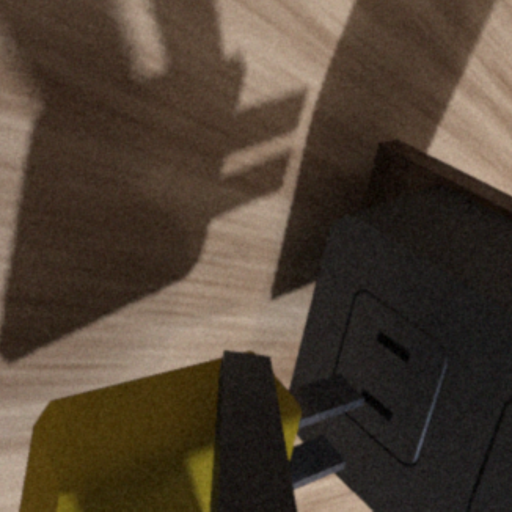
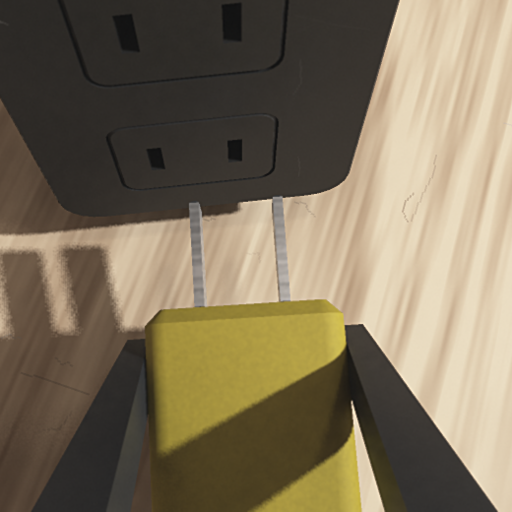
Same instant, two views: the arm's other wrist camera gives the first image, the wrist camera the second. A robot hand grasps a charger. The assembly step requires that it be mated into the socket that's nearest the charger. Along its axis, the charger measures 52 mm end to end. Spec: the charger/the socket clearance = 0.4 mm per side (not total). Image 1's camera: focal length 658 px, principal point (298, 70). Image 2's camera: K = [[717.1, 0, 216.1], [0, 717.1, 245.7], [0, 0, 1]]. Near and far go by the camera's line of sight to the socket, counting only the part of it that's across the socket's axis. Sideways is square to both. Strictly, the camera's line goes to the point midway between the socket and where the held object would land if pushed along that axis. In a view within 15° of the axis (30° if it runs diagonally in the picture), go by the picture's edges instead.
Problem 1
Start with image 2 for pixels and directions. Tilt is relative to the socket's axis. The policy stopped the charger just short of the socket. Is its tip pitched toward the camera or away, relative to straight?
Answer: Its tip is pitched toward the camera.
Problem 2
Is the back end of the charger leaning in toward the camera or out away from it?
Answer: away
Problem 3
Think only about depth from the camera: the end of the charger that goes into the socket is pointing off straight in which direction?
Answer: Toward the camera
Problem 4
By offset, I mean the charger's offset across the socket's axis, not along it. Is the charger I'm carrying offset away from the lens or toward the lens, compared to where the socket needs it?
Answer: It's offset away from the lens.
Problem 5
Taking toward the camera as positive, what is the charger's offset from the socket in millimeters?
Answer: -1 mm
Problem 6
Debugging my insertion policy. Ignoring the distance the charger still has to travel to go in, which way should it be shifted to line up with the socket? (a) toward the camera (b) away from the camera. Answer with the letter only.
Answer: a
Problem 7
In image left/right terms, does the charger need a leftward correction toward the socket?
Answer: Yes
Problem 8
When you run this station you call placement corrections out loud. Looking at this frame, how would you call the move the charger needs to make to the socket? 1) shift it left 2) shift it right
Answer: 1
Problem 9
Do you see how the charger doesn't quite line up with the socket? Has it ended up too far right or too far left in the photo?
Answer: It's ended up too far right.
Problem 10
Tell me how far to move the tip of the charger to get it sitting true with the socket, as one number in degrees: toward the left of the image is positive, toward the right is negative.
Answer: 3°
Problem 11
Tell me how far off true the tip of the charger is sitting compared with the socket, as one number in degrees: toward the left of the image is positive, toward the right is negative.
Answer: -3°
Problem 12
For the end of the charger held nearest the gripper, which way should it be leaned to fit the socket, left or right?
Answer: right
